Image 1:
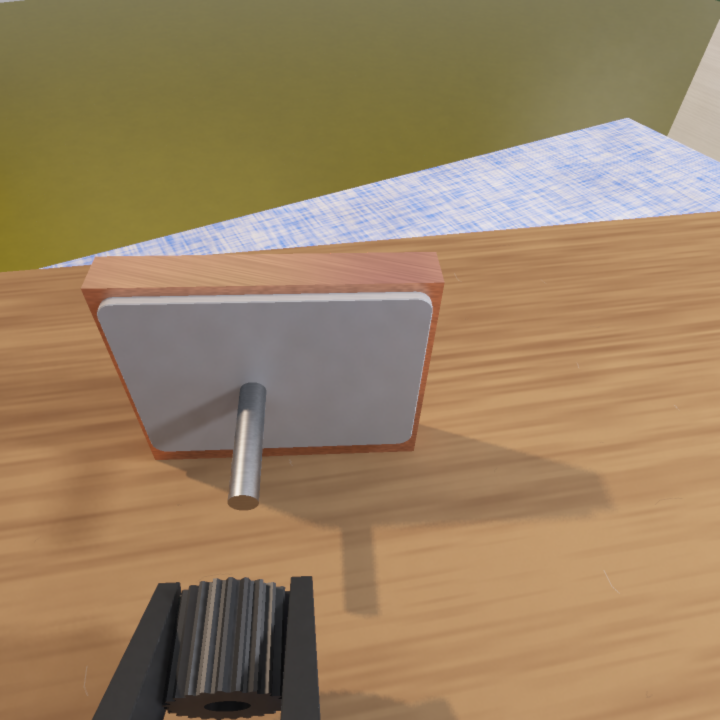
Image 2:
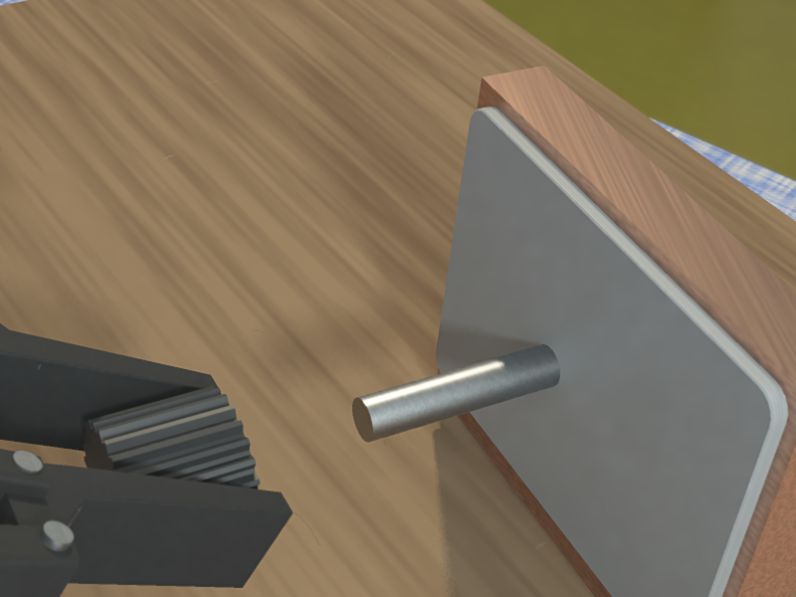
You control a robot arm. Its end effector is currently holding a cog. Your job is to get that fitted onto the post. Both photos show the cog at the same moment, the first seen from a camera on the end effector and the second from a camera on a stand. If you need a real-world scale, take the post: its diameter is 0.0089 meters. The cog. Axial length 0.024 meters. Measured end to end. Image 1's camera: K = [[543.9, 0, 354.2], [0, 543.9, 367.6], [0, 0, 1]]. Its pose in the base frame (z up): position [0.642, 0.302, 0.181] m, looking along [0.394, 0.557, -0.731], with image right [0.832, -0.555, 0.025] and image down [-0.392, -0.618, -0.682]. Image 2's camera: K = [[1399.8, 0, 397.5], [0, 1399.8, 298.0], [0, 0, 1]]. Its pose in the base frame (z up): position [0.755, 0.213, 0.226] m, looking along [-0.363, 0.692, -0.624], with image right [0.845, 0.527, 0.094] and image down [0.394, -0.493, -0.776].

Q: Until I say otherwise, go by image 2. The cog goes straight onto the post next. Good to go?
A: Yes. It's lined up and straight, so push it straight on.
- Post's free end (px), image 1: (243, 502)
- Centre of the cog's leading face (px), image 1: (236, 599)
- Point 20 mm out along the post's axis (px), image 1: (236, 571)
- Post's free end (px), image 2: (362, 419)
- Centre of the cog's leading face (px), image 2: (231, 460)
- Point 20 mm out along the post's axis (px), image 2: (266, 448)
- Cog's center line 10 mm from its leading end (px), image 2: (180, 476)
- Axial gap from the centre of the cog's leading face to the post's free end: 27 mm
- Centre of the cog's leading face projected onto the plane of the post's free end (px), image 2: (363, 421)
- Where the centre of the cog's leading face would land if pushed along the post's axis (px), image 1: (245, 502)
